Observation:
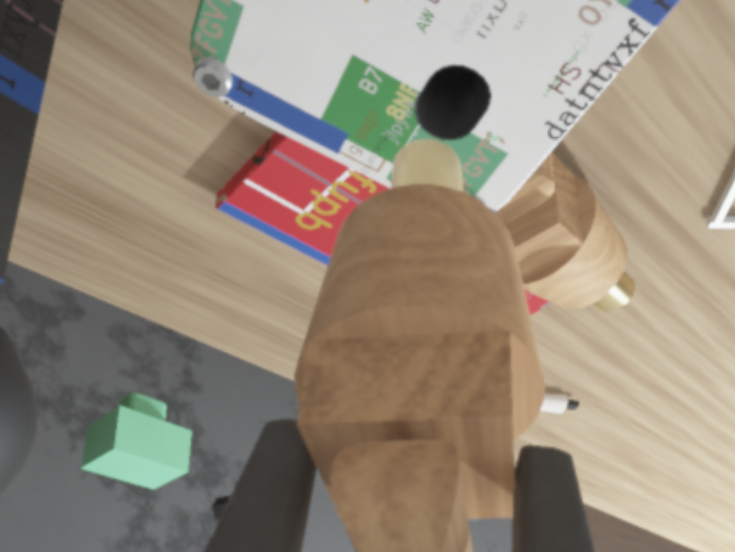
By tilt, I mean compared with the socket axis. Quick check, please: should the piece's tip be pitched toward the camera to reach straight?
Yes
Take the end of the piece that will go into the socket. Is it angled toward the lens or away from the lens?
Away from the lens
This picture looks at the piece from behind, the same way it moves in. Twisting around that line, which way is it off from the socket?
Counterclockwise.
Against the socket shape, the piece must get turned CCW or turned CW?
CW
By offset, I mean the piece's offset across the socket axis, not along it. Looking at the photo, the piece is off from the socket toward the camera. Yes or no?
Yes
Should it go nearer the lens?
No
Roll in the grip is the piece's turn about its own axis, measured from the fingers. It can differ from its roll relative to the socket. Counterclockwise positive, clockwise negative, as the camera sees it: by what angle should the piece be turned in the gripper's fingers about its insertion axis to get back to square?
-10°
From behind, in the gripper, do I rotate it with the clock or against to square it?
with
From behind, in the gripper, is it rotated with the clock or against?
against
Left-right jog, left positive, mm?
-2 mm
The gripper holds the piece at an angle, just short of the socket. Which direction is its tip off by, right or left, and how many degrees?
Left, 5 degrees
